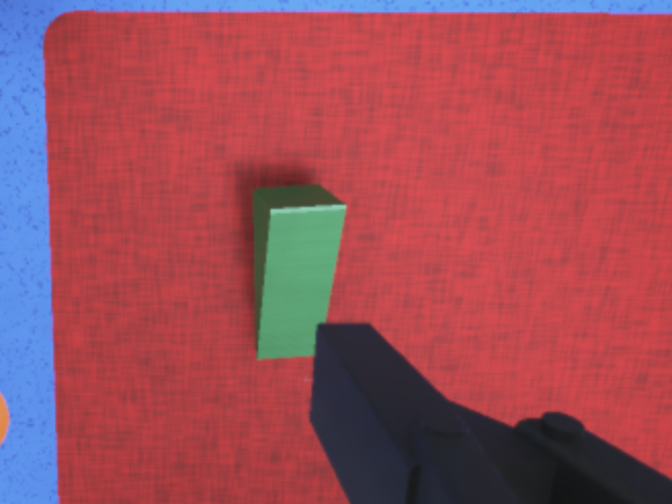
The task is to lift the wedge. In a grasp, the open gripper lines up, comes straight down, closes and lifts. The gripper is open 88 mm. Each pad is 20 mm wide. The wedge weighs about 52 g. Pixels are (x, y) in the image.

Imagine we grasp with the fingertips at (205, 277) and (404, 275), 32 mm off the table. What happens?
The fingers miss it, and close on air.
